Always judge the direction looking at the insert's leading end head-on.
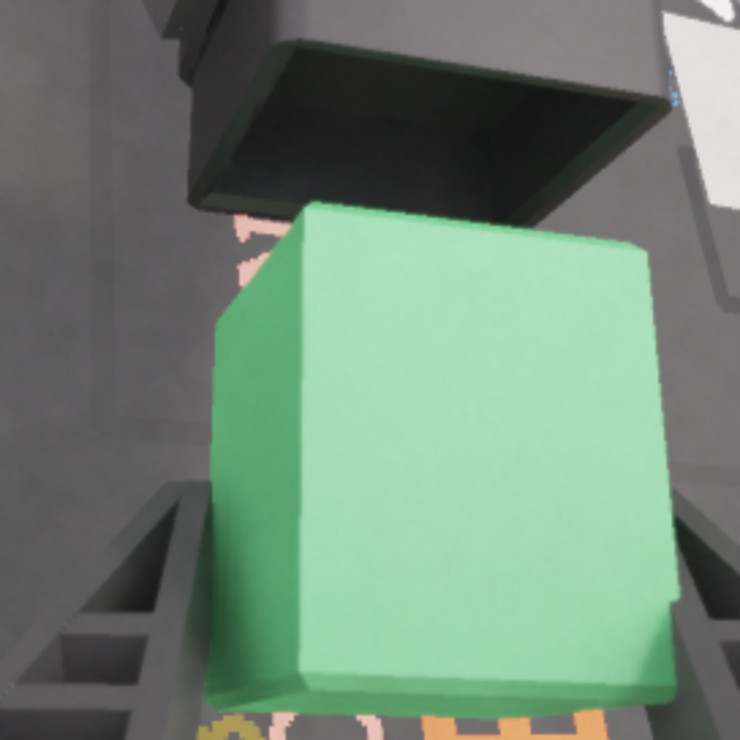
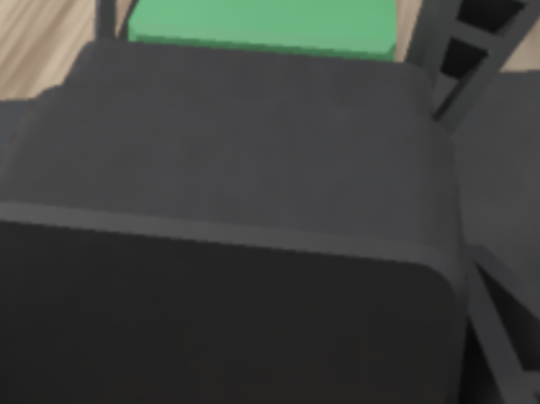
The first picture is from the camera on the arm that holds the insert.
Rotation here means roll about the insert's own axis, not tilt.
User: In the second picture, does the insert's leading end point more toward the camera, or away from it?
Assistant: toward

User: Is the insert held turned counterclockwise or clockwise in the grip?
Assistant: counterclockwise
